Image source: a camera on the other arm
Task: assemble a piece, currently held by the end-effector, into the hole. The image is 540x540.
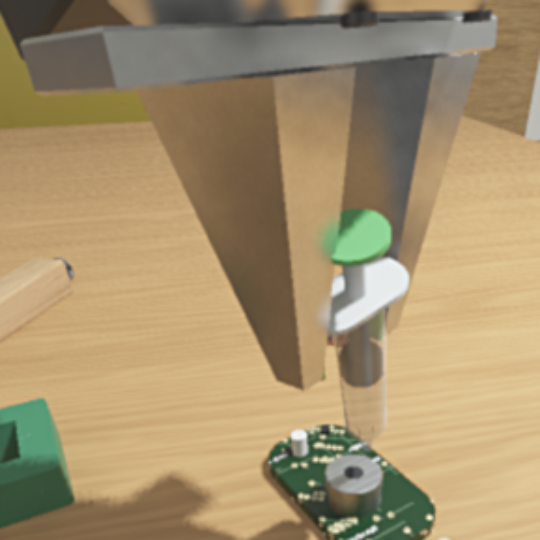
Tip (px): (367, 446)
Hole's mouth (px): (353, 472)
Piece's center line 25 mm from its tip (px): (364, 401)
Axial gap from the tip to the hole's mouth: 12.6 mm
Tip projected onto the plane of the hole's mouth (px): (366, 475)
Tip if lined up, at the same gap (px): (354, 443)
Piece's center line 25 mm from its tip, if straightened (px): (370, 378)
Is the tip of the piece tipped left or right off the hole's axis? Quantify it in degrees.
4 degrees right
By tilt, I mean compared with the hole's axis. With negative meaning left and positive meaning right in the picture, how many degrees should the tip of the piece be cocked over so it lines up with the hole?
-4°
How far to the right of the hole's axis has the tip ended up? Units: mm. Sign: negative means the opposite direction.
4.1
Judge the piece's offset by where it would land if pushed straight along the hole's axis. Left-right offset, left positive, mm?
-4.1 mm
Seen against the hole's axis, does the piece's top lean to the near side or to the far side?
Near side
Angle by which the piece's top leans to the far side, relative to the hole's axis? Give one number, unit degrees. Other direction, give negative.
-21
